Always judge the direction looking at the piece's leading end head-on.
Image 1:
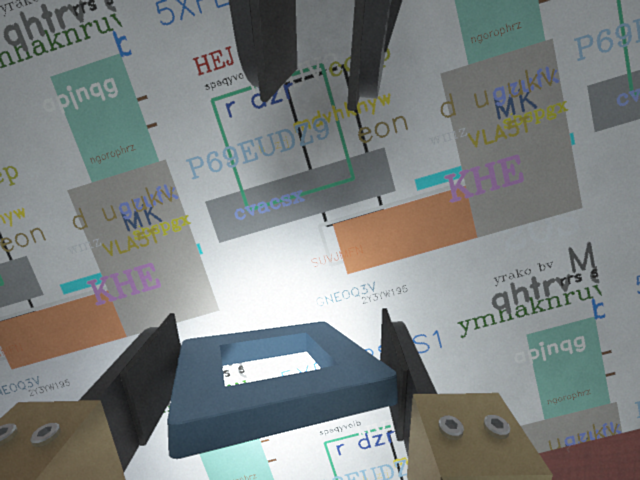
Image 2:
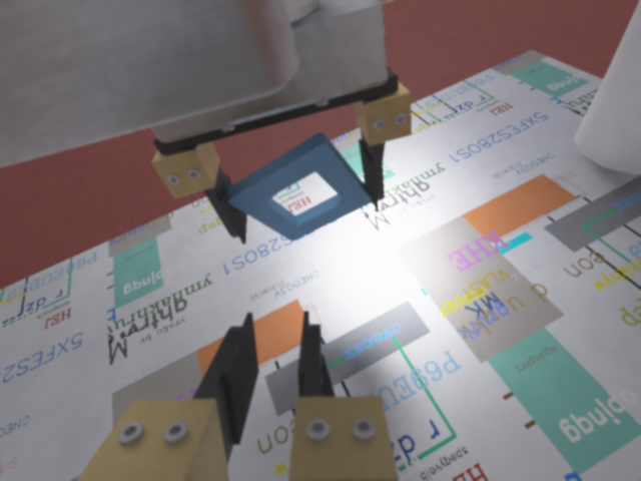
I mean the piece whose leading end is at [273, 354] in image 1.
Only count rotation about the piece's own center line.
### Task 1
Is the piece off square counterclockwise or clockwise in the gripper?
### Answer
counterclockwise

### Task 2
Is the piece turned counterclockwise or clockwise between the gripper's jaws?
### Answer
counterclockwise
